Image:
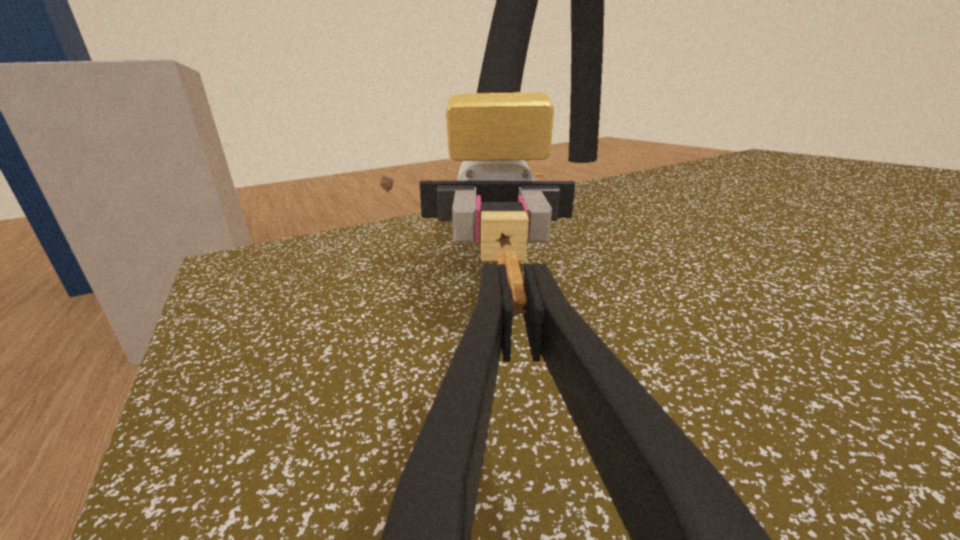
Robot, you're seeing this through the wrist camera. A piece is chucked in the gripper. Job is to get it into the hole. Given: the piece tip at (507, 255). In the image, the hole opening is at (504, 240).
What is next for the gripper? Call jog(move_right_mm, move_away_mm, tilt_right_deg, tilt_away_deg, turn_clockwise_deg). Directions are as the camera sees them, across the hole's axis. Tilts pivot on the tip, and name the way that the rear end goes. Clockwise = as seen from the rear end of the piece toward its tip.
jog(0.0, 0.0, 0, 0, 0)
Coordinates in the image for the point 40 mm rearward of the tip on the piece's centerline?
(515, 303)
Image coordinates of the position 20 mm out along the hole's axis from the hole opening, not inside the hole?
(507, 258)
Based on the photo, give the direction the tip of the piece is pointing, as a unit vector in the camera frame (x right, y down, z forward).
[0.00, -0.42, 0.91]
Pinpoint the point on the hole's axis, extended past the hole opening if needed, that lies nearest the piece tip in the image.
(507, 255)
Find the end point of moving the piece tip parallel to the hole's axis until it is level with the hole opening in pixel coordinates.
(504, 240)
